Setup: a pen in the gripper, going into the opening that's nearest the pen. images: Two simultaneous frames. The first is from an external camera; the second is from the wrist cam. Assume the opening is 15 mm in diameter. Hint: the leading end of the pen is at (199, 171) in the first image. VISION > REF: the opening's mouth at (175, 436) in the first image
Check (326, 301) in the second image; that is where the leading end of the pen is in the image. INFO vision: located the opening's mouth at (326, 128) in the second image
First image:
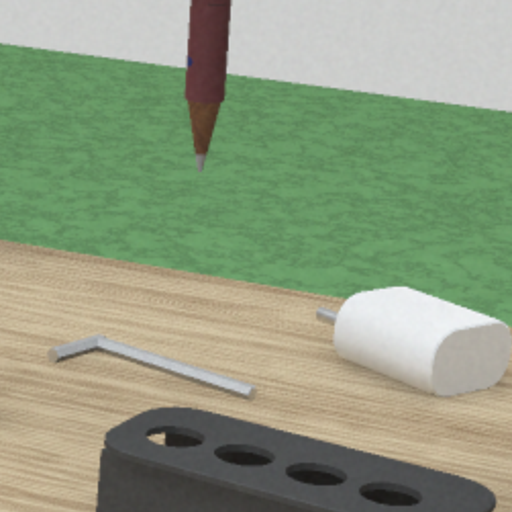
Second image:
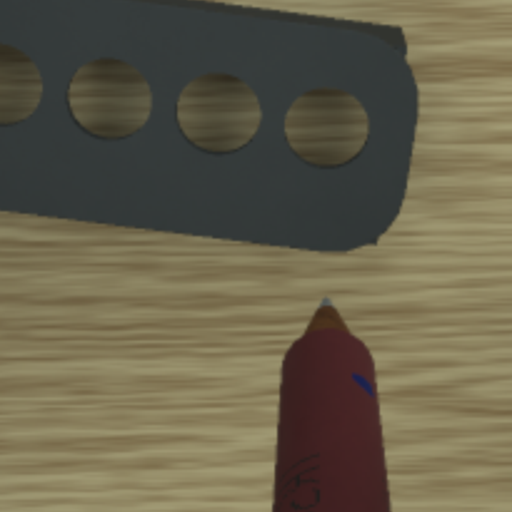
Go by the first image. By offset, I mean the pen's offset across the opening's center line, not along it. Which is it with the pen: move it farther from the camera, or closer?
Move it closer to the camera, 2.0 mm.

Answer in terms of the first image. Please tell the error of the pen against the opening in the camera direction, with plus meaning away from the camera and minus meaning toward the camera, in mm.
+2.0 mm

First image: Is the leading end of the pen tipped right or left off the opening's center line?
right
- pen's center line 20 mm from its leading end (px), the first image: (205, 88)
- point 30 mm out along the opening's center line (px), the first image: (186, 321)
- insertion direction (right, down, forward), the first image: [-0.06, 0.94, 0.33]
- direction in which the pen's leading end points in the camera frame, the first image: [-0.04, 0.94, 0.33]
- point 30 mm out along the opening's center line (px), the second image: (324, 183)
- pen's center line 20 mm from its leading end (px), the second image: (328, 384)
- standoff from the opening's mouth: 66.7 mm
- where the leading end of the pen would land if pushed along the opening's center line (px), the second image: (330, 139)
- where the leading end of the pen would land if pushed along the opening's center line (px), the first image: (175, 433)

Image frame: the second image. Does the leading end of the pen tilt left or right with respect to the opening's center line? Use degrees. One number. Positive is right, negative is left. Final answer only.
-1
